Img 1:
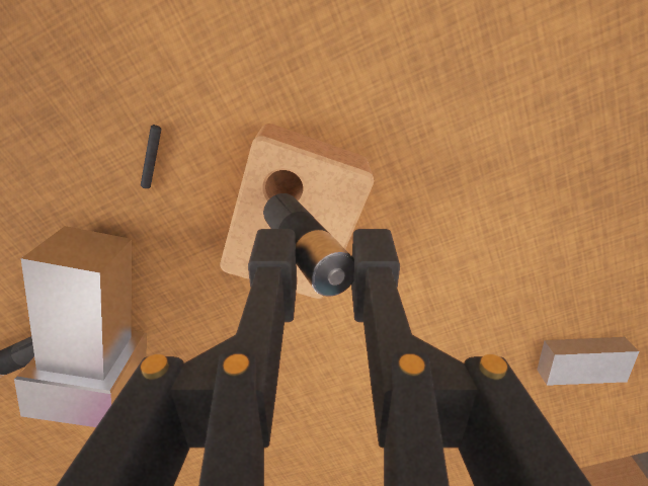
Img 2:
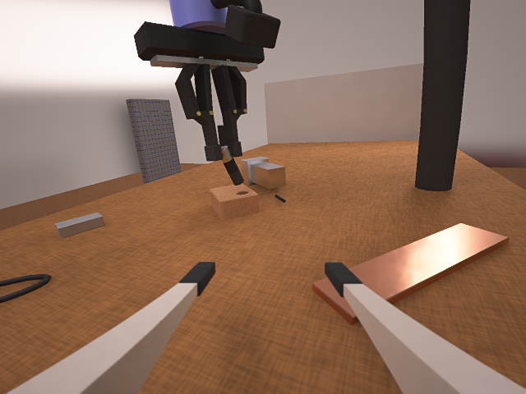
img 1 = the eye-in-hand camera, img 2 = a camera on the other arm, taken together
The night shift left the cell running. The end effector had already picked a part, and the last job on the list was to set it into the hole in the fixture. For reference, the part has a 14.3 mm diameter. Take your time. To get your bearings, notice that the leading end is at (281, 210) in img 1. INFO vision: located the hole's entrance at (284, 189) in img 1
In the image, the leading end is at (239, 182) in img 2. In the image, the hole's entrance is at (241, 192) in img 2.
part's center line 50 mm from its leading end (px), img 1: (335, 275)
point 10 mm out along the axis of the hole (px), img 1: (281, 198)
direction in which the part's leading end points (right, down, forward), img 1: [-0.39, -0.43, 0.81]
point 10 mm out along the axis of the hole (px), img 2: (241, 185)
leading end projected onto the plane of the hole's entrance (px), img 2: (240, 192)
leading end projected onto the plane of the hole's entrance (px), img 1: (284, 198)
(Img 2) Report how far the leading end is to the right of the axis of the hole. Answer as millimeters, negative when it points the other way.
-2.2
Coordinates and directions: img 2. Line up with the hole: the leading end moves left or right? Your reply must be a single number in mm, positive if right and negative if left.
2.2
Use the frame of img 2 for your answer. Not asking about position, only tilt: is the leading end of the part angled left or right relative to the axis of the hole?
right
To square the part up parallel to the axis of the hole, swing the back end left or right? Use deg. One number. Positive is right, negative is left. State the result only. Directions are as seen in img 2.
19
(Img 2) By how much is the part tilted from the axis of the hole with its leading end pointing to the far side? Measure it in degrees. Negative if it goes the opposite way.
14
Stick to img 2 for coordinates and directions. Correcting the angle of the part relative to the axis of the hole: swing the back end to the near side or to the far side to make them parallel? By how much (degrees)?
far side, 14°
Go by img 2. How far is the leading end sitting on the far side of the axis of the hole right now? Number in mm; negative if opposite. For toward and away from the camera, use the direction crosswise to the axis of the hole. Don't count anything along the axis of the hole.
3.2
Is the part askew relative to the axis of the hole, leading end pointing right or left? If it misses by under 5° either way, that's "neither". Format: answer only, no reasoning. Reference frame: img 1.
left
